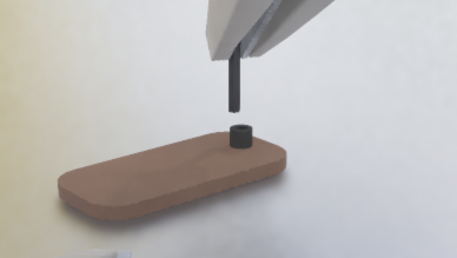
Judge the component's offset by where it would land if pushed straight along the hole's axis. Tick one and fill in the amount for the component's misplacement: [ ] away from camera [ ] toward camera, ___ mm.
Away from camera, 5.4 mm

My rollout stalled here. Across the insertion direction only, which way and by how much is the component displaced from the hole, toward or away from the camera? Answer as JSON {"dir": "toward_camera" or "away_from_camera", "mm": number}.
{"dir": "away_from_camera", "mm": 5.4}

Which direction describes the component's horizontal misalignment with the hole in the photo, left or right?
Left
